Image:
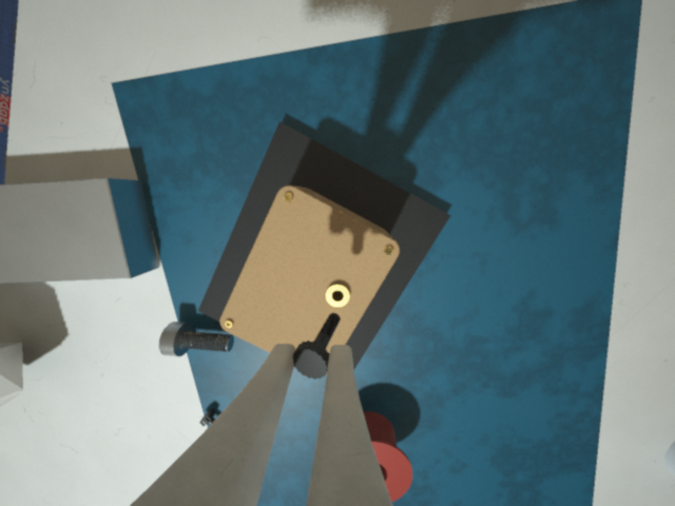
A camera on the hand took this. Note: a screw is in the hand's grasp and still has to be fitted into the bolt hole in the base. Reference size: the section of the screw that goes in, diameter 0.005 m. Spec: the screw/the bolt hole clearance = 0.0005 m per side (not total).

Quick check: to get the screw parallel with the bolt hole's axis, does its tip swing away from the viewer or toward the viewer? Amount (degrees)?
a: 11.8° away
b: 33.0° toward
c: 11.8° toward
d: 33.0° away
a

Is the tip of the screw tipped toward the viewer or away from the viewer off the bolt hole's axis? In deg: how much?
11.8° toward

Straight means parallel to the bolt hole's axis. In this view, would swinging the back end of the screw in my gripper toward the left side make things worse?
Yes

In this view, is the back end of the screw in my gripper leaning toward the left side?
Yes

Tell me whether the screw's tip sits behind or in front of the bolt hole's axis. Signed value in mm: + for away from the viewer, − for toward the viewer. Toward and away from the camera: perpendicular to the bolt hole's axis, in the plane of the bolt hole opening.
-0.8

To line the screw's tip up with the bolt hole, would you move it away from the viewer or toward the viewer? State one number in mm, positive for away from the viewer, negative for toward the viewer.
+0.8

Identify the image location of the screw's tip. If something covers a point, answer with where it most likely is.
[334, 317]

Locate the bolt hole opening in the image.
[337, 296]

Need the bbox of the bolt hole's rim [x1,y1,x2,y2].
[331, 290, 343, 301]

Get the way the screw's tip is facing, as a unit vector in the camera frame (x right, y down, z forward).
[0.31, -0.37, 0.88]

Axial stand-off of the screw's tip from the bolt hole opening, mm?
24.5 mm

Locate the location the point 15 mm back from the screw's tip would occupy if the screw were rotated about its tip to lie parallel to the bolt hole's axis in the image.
[332, 338]

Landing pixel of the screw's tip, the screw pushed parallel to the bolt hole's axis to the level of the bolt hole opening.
[337, 294]
